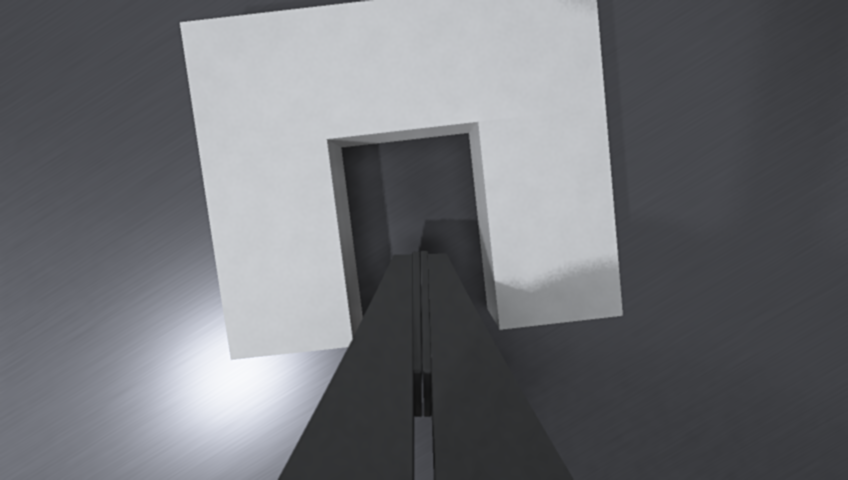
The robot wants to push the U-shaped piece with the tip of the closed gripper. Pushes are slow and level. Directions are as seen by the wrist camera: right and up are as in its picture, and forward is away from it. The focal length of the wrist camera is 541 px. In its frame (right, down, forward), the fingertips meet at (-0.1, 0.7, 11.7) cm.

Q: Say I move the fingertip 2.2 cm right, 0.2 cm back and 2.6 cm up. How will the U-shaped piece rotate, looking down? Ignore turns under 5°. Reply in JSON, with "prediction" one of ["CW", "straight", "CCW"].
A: {"prediction": "CCW"}

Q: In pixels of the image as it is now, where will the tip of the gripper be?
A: (523, 154)

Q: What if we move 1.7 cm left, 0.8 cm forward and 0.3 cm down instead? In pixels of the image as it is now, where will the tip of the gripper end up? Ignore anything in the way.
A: (346, 284)

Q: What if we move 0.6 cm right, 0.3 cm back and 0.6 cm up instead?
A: (449, 248)
